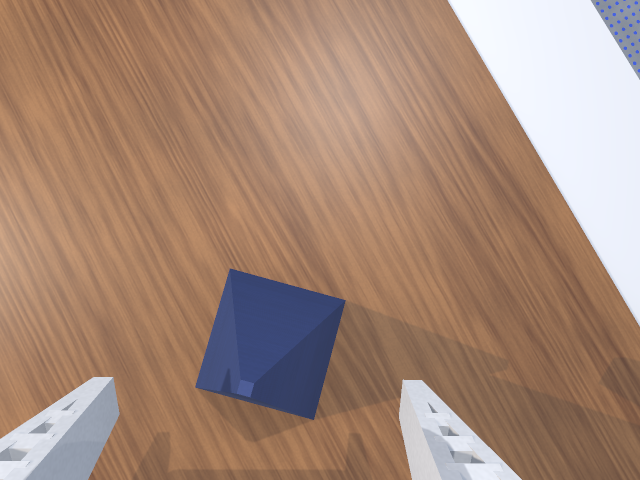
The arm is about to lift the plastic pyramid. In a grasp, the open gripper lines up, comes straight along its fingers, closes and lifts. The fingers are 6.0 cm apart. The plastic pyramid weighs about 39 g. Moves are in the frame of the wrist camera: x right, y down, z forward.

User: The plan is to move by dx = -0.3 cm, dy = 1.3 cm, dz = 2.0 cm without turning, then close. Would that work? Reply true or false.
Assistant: false

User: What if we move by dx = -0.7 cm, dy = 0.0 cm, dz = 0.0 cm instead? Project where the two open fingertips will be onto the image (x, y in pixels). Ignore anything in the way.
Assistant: (85, 396) and (369, 398)

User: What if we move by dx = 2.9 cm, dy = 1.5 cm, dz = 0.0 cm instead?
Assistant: (253, 469) and (535, 470)

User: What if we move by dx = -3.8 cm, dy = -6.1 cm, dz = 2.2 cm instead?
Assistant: (10, 130) and (241, 135)

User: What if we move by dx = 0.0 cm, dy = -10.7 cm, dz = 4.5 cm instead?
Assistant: (184, 2) and (374, 8)

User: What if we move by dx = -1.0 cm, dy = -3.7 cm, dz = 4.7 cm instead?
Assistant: (153, 226) and (341, 229)

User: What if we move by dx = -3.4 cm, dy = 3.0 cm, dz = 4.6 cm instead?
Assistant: (78, 438) and (268, 439)
